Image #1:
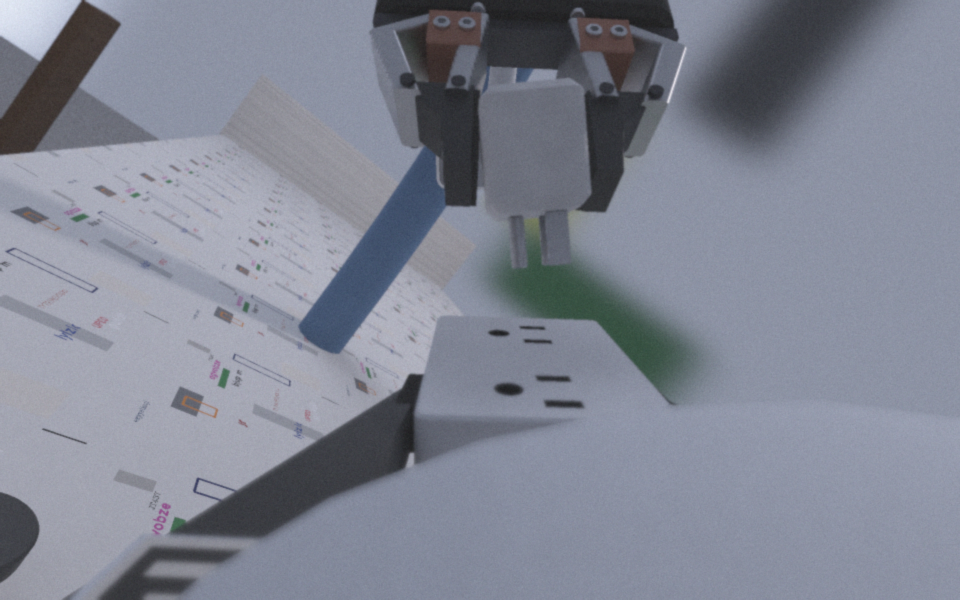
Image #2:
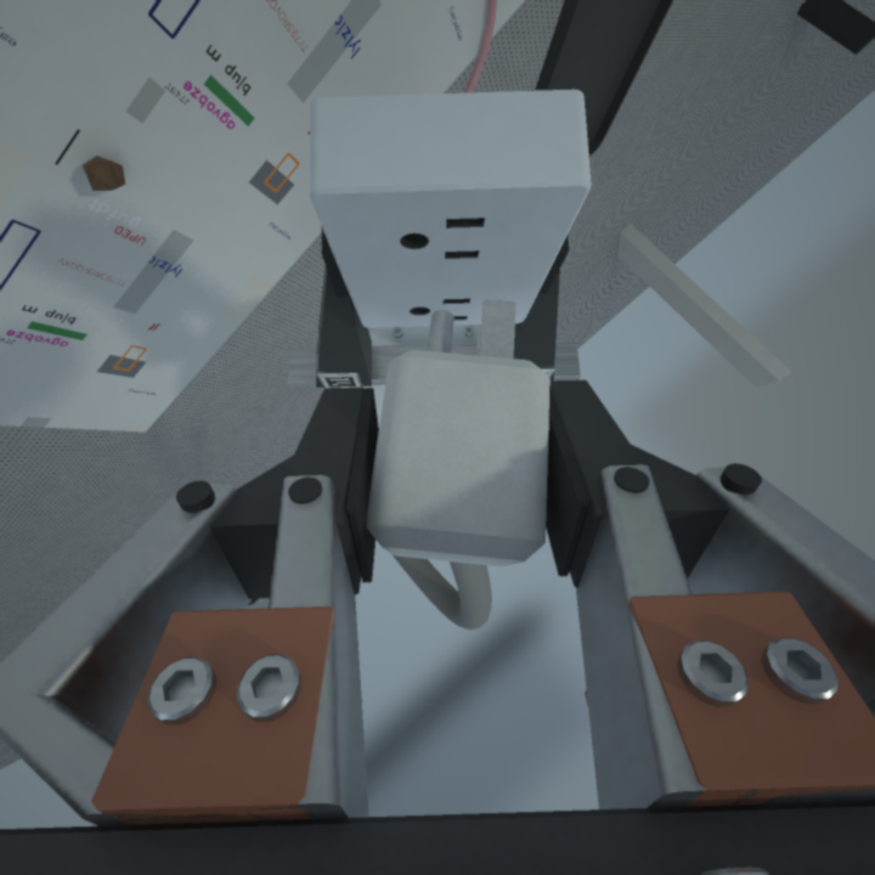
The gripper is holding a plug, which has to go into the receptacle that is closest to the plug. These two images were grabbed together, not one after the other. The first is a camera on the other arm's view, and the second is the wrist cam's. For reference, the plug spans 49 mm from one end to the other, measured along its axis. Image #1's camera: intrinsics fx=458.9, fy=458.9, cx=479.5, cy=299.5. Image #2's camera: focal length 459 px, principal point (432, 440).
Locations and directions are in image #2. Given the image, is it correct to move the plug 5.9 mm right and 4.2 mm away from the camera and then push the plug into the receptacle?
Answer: Not yet. That move goes the wrong way. Tilt the plug's back end 6.8° right and 10.4° away from the camera, pivoting on its leading end. Move the plug 5.9 mm left and 4.2 mm away from the camera. Then slide it straight in.

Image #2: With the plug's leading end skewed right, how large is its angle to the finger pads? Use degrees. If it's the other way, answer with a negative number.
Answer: 7.5
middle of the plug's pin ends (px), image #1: (539, 266)
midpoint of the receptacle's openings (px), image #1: (518, 333)
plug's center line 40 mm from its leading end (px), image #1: (528, 130)
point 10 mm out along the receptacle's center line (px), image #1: (520, 301)
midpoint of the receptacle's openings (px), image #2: (440, 240)
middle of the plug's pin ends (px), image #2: (470, 317)
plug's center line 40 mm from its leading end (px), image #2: (454, 506)
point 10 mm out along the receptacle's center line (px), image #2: (442, 282)
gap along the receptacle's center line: 20.1 mm
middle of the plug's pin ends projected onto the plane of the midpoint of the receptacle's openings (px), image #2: (466, 228)
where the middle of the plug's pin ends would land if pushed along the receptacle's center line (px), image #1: (534, 329)

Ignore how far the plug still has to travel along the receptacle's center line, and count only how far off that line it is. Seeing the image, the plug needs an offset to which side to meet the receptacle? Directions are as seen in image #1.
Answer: The left

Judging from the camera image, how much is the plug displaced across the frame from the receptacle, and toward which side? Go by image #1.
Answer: 4.9 mm toward the right
